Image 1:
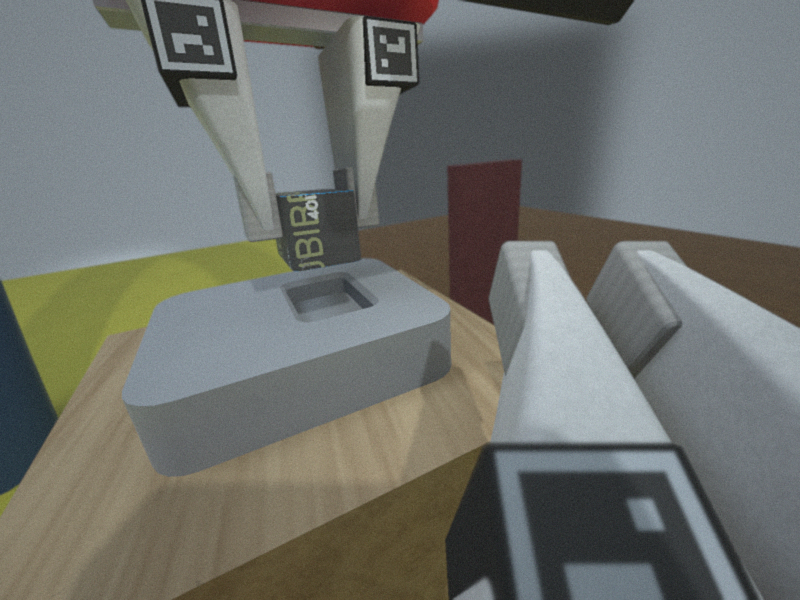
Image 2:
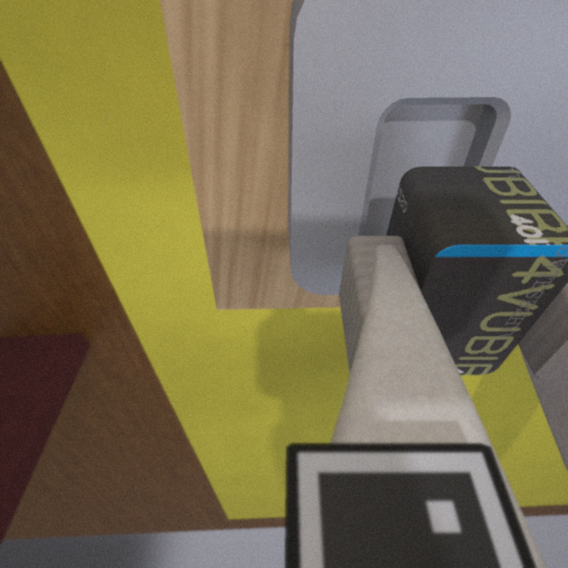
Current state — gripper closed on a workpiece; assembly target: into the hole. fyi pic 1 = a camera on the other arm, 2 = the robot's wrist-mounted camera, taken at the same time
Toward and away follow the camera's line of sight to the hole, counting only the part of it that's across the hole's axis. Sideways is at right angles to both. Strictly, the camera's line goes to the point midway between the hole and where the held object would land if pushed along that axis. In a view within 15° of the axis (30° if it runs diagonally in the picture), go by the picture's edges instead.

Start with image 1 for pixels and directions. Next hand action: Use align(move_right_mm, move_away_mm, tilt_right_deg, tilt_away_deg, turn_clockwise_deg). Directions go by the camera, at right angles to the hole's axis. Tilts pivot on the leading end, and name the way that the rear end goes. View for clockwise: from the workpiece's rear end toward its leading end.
align(1.2, -5.5, -1, -4, 0)
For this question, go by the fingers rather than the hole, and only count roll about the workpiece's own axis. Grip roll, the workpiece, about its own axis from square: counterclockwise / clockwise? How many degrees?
0.0°
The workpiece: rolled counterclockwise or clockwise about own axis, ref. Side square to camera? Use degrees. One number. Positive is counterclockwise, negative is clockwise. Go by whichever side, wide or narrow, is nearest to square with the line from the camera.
+11.5
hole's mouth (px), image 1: (326, 293)
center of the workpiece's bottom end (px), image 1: (316, 256)
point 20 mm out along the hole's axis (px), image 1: (318, 241)
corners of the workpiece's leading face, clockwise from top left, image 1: (277, 252), (333, 244), (364, 260), (293, 272)
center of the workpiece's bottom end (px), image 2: (435, 242)
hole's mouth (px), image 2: (424, 191)
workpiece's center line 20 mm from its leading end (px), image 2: (465, 309)
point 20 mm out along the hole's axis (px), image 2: (453, 240)
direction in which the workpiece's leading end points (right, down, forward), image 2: [0.00, -0.72, 0.69]
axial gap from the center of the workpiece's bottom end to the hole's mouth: 13.1 mm
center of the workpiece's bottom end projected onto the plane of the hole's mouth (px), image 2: (418, 211)
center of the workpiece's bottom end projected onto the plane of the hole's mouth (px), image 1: (322, 288)
